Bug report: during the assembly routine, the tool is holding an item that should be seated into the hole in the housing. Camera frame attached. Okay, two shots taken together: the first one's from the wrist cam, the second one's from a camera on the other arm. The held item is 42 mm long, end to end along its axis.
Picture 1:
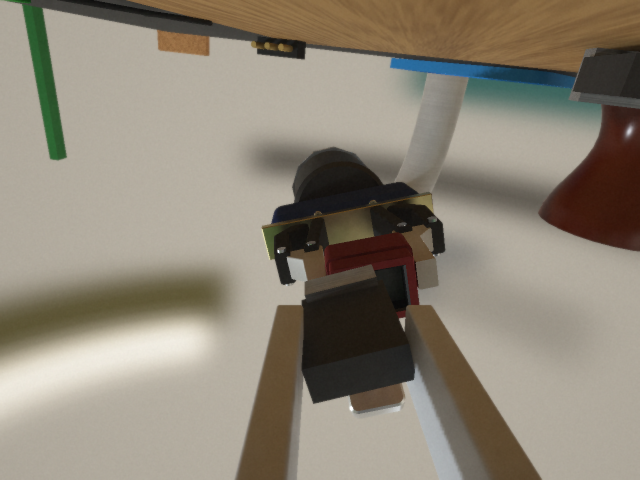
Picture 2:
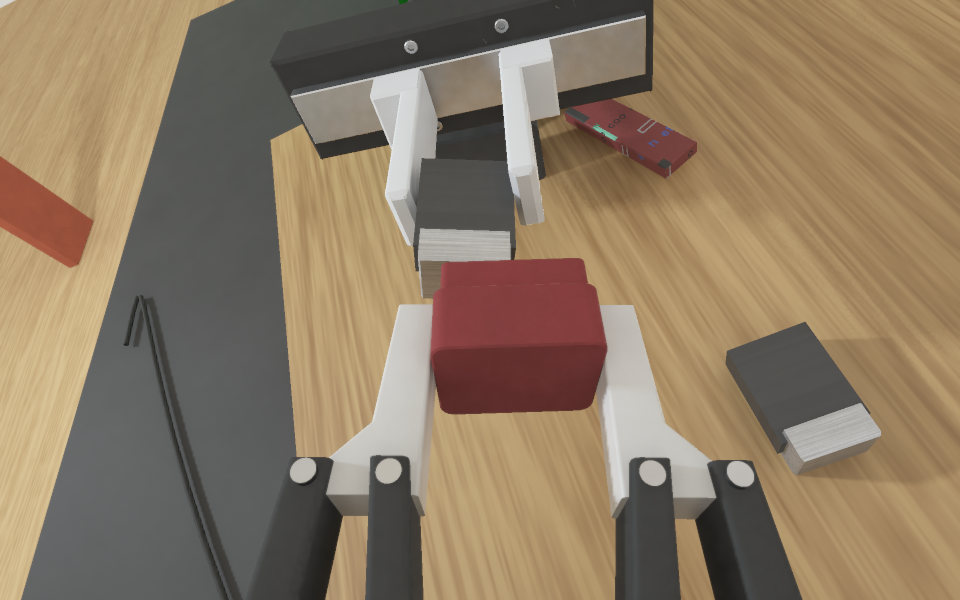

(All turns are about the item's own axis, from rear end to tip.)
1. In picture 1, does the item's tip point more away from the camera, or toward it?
Away
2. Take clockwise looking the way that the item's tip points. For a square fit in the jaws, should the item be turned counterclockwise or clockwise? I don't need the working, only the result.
Clockwise
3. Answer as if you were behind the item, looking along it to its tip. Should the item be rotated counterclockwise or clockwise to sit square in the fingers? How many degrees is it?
15 degrees clockwise
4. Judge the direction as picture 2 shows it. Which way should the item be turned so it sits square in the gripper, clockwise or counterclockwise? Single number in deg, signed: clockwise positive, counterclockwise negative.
-15
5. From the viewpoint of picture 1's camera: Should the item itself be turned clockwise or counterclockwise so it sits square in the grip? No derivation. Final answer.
Clockwise
